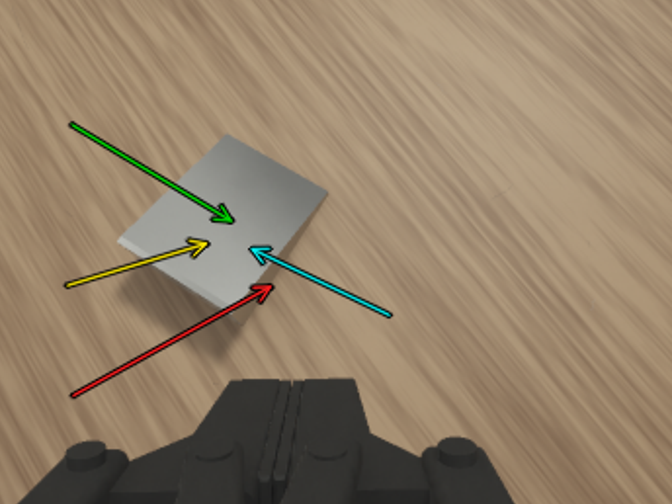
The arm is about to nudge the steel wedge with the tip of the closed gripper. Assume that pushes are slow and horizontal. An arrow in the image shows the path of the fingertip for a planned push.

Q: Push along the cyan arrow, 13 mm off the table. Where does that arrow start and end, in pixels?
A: From (389, 315) to (252, 249)

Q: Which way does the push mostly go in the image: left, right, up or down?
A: left

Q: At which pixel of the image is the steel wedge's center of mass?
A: (219, 236)

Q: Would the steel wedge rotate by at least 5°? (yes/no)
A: no
